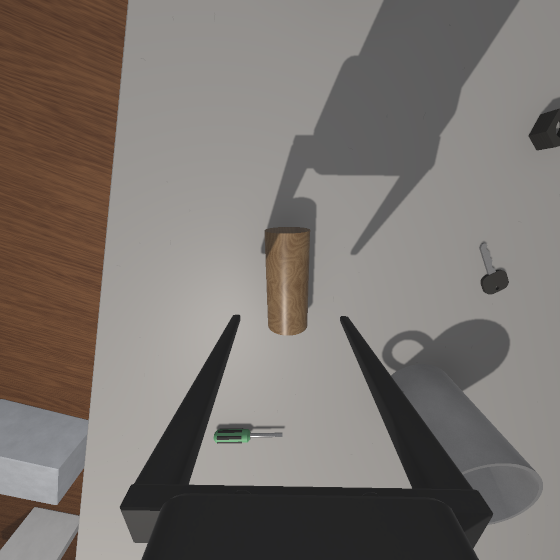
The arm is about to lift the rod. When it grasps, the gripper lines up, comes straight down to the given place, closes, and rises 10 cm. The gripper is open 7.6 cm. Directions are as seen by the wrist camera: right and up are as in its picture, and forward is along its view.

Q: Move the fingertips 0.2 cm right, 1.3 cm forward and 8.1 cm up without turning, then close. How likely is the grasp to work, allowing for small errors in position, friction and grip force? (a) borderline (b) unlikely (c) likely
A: b

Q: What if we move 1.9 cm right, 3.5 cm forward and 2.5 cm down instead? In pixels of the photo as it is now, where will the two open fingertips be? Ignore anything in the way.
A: (267, 338) and (350, 339)

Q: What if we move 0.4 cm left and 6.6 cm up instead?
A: (234, 231) and (334, 232)
